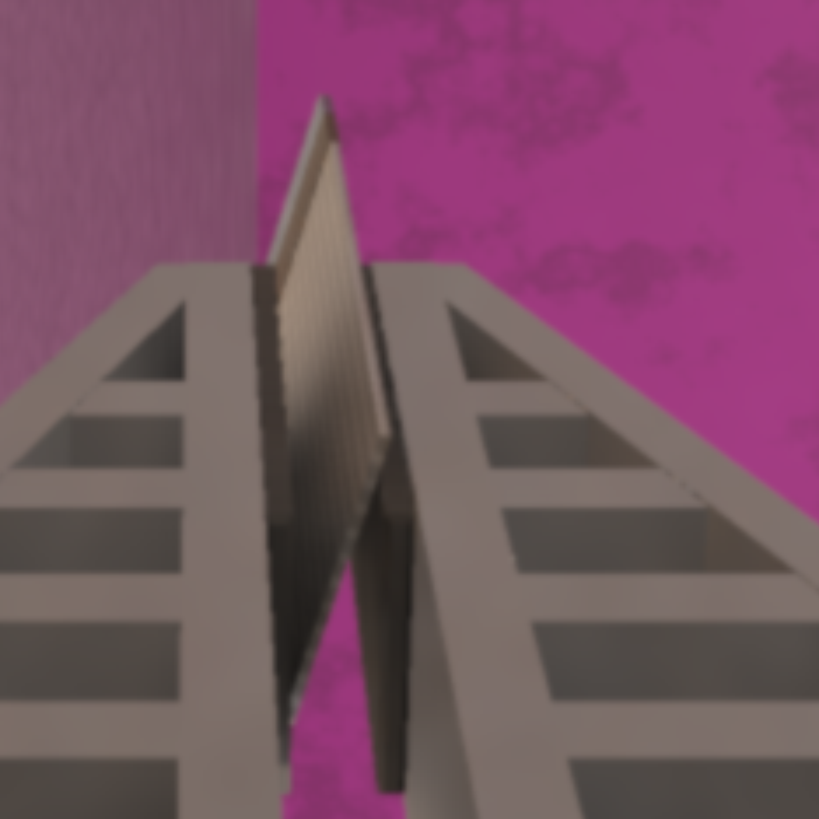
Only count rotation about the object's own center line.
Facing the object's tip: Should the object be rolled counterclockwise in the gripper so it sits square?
No
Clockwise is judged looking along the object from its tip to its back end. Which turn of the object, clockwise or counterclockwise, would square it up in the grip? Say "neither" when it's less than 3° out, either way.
Clockwise
